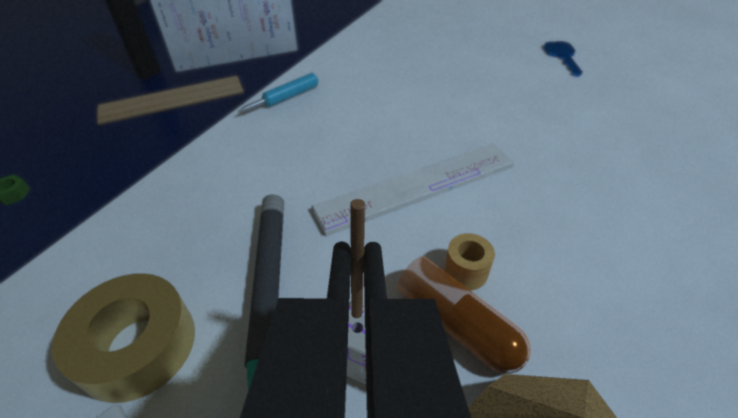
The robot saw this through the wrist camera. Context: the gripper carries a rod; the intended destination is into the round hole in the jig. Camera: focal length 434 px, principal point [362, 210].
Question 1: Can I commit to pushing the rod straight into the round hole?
Yes. It's lined up and straight, so guide it straight in.
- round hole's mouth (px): [357, 327]
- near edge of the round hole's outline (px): [357, 333]
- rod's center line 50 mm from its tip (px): [357, 222]
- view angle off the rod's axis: 31°
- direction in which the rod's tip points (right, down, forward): [-0.01, 0.70, 0.71]
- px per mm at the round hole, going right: 2.6
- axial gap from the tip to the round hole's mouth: 10.5 mm
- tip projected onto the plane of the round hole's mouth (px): [357, 327]
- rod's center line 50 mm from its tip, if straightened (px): [352, 225]
